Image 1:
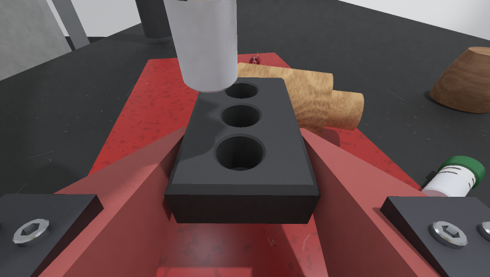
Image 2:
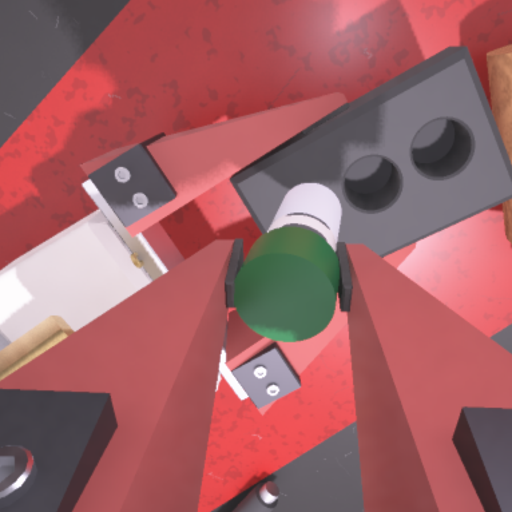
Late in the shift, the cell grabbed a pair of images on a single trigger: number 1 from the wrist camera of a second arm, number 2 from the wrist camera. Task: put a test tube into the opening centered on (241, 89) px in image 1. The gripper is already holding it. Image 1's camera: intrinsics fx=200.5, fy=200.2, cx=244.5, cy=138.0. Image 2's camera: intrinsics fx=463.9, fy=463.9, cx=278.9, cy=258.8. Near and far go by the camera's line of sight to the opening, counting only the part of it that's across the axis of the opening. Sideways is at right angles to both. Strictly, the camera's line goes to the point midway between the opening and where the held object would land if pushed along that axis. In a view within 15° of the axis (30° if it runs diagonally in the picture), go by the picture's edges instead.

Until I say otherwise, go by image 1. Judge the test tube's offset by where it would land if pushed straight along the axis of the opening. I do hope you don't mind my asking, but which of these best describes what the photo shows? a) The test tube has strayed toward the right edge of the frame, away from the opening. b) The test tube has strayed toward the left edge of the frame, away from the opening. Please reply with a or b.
b
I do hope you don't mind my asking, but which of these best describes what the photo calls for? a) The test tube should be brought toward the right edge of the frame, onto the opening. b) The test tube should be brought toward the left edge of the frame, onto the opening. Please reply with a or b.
a
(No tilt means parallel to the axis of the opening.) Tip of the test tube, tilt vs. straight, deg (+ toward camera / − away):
-6°
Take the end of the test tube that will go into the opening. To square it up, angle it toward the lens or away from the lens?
Toward the lens
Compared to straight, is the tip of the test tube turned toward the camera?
No
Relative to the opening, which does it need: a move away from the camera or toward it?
away
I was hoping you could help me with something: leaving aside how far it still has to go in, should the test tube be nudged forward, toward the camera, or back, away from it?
back
